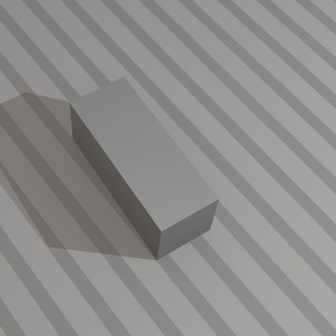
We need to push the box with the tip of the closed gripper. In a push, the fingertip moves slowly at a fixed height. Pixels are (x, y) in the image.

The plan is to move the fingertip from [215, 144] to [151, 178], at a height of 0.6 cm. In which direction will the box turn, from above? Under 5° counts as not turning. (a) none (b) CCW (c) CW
c
